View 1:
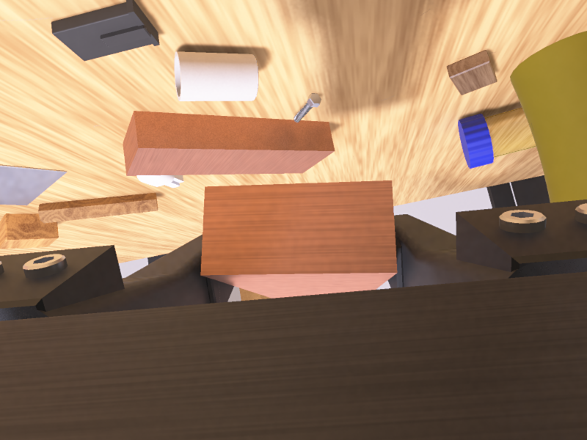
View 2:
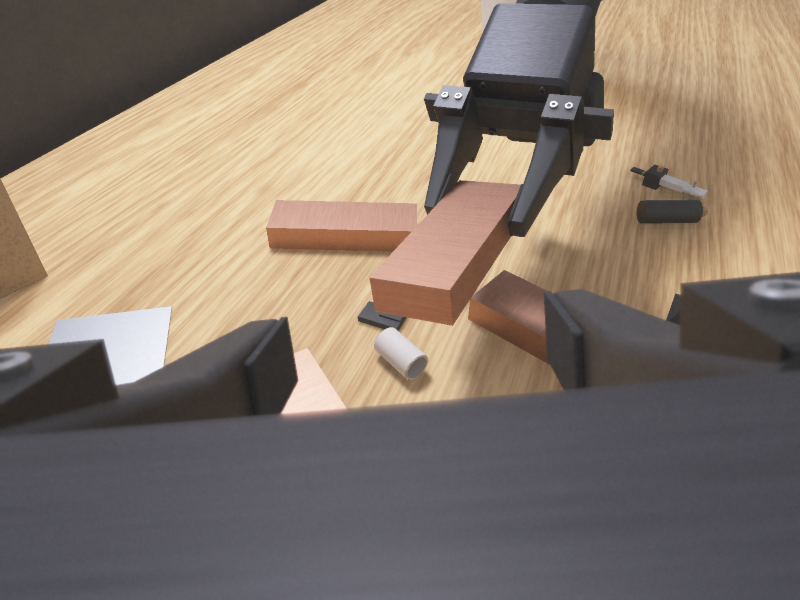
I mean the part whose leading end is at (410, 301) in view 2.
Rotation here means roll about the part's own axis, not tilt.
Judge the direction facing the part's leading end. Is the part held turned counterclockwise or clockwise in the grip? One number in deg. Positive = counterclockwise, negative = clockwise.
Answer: 4
